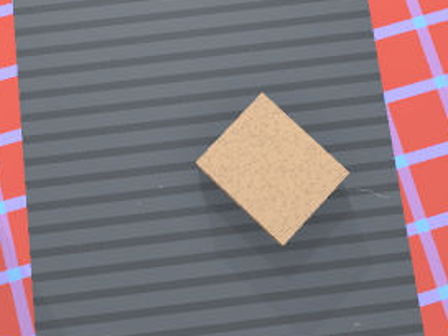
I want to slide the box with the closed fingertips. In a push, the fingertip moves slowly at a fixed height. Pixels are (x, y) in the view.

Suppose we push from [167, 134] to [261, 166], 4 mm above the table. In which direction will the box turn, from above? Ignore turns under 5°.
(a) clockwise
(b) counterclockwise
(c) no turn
c
